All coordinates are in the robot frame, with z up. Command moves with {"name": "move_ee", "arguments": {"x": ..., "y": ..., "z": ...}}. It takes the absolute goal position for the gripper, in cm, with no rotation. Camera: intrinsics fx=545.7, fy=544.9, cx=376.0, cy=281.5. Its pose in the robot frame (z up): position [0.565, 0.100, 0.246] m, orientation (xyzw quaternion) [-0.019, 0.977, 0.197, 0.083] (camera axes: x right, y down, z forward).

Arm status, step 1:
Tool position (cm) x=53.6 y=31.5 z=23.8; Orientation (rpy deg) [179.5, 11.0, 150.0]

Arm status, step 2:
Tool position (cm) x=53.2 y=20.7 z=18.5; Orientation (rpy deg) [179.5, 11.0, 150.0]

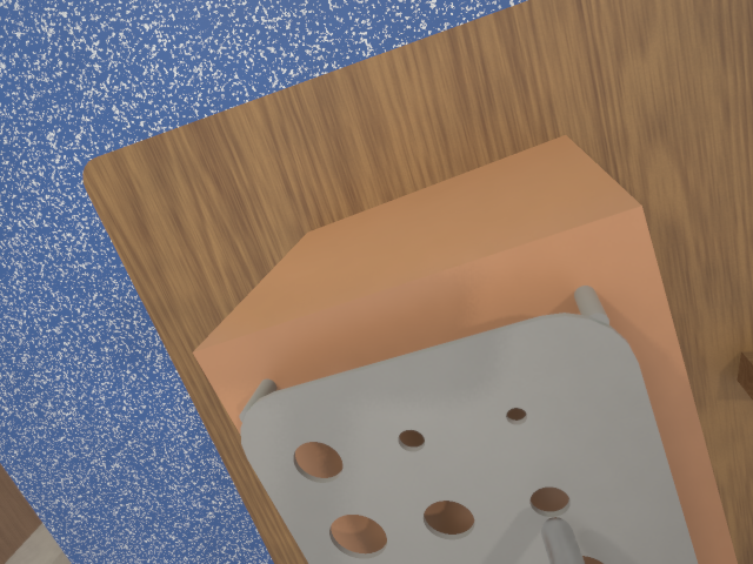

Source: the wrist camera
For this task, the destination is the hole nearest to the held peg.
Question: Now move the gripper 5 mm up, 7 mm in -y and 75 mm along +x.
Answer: {"name": "move_ee", "arguments": {"x": 60.7, "y": 20.0, "z": 19.0}}

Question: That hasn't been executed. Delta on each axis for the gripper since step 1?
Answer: x=-0.4 y=-10.8 z=-5.3
